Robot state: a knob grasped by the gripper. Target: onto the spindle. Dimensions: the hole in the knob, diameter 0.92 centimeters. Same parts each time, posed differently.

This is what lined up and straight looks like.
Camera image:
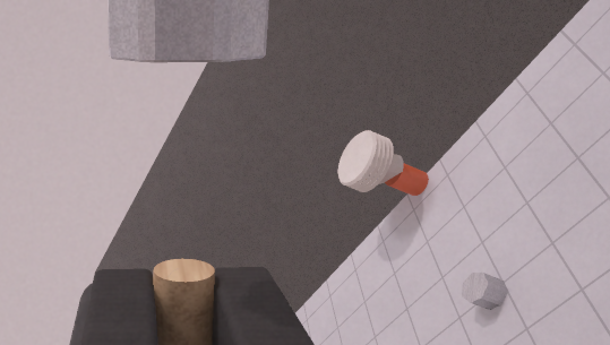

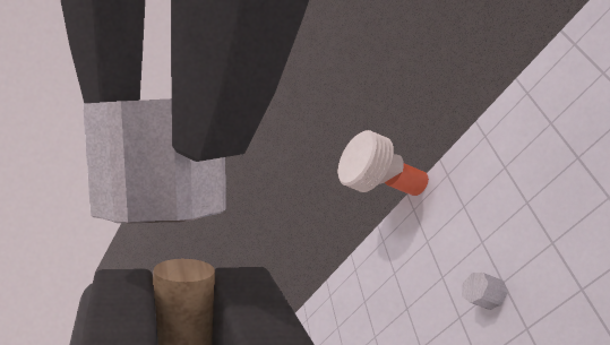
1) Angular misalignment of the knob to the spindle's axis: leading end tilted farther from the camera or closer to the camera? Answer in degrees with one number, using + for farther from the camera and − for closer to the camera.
-8
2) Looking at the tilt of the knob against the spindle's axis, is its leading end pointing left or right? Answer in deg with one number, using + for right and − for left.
2

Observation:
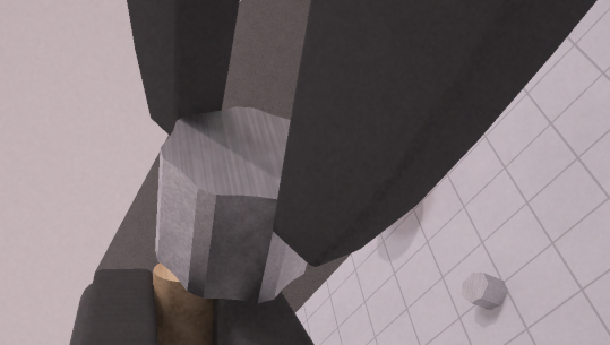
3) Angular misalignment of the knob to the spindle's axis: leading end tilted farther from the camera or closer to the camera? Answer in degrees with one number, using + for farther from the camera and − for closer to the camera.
20
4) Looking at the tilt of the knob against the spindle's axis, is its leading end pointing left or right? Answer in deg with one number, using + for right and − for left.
-4
